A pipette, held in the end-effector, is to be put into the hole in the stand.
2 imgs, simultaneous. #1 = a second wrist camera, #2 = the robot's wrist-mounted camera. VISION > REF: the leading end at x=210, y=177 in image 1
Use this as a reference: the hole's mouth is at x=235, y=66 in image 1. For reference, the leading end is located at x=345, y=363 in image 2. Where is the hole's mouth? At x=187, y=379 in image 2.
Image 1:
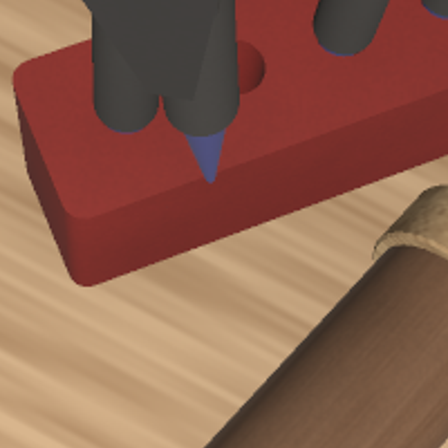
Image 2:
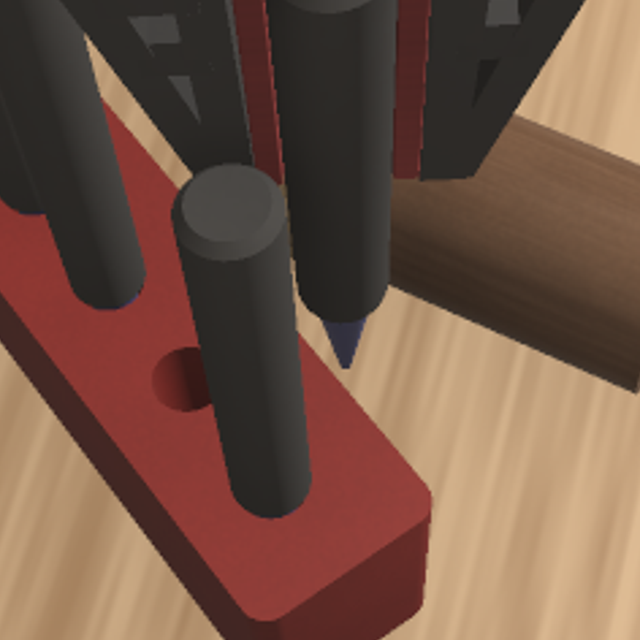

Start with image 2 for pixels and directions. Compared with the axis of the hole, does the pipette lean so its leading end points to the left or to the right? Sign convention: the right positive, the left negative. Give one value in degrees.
1
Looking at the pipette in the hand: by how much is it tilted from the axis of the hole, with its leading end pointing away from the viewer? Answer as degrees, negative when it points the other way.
8
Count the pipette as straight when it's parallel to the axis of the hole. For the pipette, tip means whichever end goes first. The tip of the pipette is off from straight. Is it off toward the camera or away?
away
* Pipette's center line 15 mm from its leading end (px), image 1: x=203, y=122
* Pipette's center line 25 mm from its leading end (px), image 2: x=341, y=254
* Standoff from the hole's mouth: 0.002 m
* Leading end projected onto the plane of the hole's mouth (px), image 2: x=346, y=373
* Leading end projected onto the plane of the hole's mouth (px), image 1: x=208, y=184
